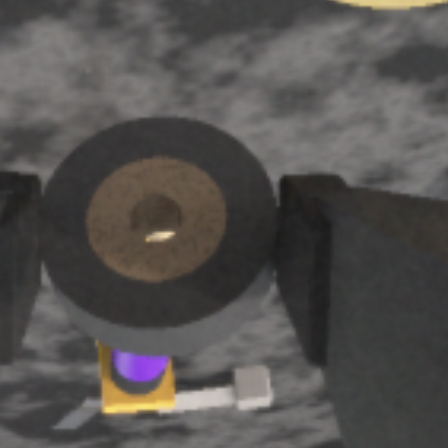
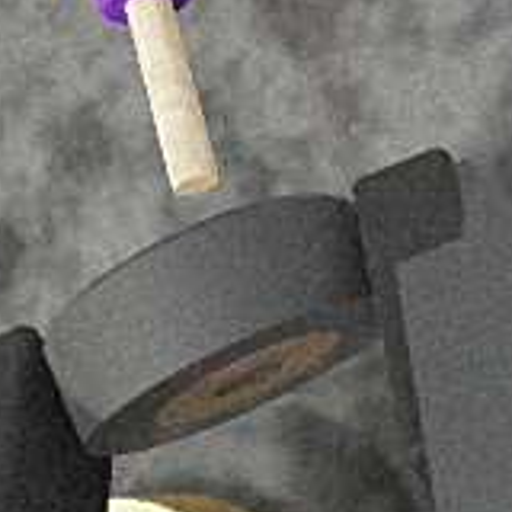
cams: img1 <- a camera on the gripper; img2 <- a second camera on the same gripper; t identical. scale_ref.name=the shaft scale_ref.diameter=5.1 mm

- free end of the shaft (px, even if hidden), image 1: [168, 212]
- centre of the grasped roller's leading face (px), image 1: [163, 252]
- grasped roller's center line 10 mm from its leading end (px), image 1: [156, 219]
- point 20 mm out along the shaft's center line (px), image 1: [181, 148]
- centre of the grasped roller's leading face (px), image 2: [200, 279]
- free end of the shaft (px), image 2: [196, 185]
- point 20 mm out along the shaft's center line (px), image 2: [244, 364]
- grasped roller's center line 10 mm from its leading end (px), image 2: [245, 375]
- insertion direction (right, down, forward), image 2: [-0.25, -0.95, 0.18]
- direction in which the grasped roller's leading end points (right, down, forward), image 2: [-0.41, -0.89, 0.20]
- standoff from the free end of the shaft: 14 mm
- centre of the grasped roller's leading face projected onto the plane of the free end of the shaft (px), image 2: [165, 144]
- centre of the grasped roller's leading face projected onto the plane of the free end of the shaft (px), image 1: [155, 291]
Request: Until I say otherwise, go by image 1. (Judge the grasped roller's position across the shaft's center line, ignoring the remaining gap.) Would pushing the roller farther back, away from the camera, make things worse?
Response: No
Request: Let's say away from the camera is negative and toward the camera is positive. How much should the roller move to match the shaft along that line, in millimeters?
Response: -13 mm
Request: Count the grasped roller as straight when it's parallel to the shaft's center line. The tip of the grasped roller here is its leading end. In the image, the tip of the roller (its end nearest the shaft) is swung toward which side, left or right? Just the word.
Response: right
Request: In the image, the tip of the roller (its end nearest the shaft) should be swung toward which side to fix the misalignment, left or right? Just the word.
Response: left
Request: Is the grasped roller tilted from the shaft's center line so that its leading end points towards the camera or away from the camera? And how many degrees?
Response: away, 0.1°
